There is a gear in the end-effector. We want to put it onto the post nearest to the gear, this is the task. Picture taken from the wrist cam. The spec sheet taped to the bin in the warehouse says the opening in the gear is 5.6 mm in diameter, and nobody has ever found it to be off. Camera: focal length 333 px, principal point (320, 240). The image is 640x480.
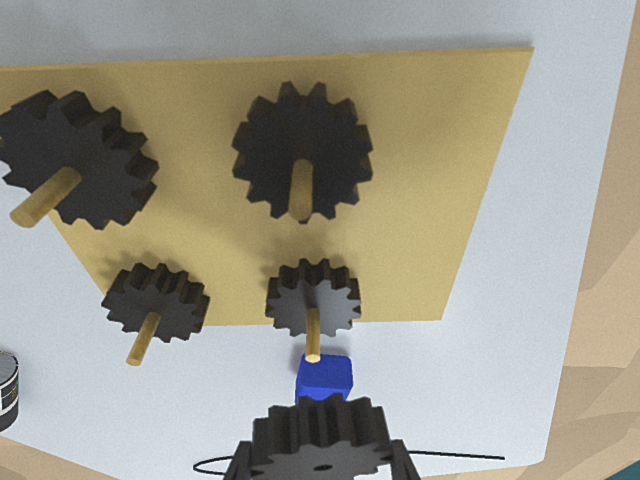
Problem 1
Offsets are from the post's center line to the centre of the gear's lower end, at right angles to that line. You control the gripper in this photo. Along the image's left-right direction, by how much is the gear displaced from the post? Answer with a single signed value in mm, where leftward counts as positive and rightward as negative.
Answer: -2.1 mm

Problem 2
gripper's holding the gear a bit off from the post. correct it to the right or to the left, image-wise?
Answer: to the left

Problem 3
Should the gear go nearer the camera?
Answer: No

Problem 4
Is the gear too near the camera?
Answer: Yes

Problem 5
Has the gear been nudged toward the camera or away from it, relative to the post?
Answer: Toward it

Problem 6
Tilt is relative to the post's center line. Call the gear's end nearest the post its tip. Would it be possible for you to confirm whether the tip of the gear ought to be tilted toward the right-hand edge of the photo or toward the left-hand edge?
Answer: It ought to be tilted toward the right-hand edge.

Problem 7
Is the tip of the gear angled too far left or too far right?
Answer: Too far left

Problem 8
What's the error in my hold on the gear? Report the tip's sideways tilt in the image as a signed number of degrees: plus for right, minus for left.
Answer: -6°
